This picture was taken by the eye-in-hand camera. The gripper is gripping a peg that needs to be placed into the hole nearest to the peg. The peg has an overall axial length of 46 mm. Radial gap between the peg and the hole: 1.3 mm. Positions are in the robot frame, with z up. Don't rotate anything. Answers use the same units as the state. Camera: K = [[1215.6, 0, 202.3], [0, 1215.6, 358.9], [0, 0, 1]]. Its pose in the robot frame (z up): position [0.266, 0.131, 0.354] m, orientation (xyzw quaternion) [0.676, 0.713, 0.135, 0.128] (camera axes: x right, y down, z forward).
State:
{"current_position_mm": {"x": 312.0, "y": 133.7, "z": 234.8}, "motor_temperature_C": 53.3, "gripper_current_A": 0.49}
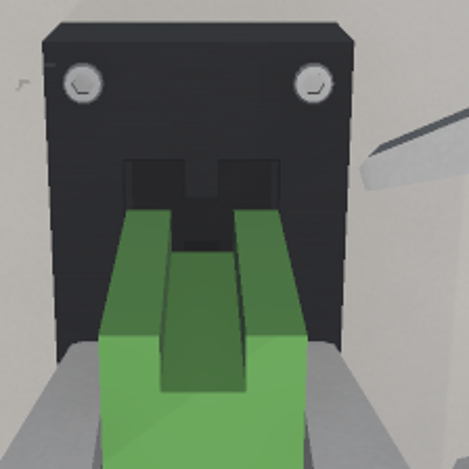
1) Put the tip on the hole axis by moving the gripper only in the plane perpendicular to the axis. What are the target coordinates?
{"x": 311.5, "y": 133.5, "z": 234.8}
